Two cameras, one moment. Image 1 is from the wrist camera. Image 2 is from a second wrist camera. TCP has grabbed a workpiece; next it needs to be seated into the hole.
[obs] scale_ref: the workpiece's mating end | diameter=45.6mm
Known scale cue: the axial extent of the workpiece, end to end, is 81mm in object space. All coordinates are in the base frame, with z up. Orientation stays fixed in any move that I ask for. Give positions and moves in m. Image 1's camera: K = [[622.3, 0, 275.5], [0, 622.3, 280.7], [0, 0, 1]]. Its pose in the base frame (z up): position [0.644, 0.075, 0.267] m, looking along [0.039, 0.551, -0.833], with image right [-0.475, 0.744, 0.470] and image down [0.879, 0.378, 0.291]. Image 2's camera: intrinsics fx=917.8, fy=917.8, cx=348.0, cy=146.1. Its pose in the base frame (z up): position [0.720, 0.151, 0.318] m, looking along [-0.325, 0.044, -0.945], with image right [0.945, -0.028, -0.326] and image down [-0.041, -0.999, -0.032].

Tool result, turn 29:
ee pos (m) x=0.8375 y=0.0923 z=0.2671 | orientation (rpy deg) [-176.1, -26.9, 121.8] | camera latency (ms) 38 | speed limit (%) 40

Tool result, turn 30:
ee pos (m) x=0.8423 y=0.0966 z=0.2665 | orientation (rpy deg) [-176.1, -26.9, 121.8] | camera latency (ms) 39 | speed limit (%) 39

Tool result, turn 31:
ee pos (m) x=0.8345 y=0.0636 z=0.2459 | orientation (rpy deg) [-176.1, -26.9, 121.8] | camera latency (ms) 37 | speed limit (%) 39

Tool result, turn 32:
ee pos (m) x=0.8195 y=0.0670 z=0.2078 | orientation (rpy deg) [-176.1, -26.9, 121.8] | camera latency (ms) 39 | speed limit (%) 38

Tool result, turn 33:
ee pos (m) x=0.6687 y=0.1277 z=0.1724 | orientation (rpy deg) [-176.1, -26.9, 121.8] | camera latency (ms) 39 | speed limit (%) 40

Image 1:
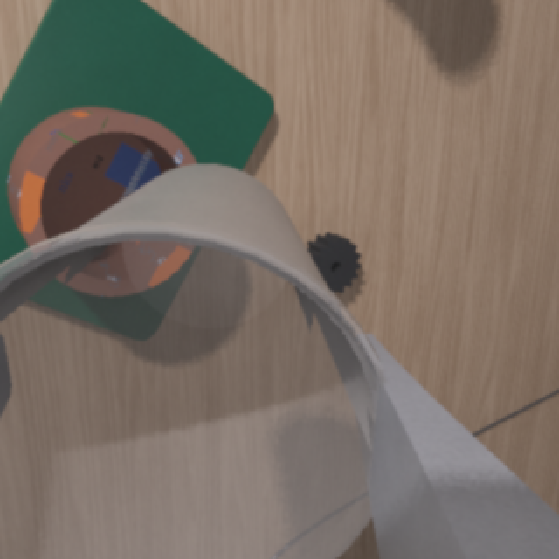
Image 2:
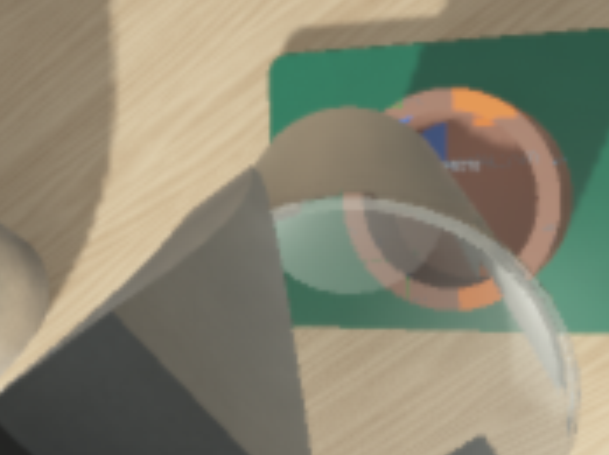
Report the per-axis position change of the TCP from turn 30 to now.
x=-0.1736 y=0.0311 z=-0.0941
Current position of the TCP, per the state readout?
x=0.6687 y=0.1277 z=0.1724
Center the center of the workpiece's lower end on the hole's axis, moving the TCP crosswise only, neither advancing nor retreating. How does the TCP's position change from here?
x=0.0048 y=-0.0005 z=0.0000
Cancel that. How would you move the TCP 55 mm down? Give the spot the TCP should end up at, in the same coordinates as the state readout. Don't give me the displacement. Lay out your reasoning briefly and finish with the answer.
Now at x=0.6687 y=0.1277 z=0.1724
Move by x=0.0000 y=0.0000 z=-0.0550
x: 0.6687 + 0.0000 = 0.6687
y: 0.1277 + 0.0000 = 0.1277
z: 0.1724 - 0.0550 = 0.1174
So: x=0.6687 y=0.1277 z=0.1174
